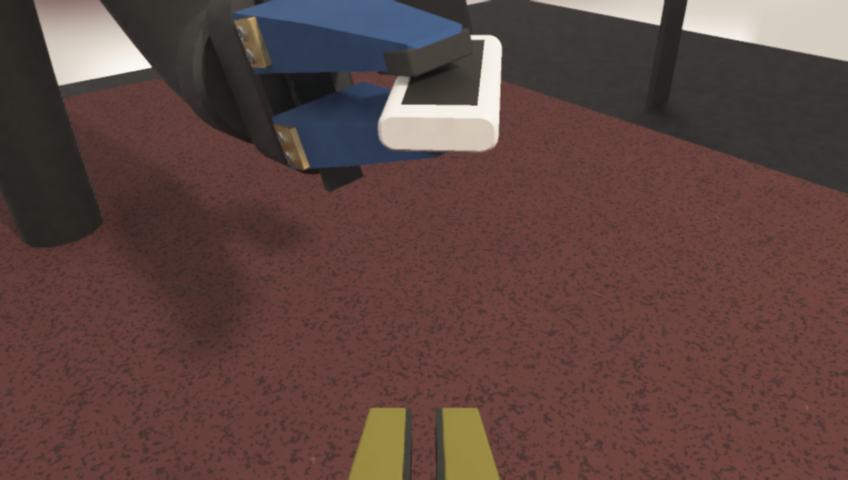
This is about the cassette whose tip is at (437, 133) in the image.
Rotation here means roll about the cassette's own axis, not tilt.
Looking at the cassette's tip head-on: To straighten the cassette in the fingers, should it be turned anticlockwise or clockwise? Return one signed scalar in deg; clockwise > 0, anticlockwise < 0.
-13
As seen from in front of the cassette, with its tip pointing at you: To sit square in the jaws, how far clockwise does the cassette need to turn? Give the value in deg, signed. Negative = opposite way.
-13
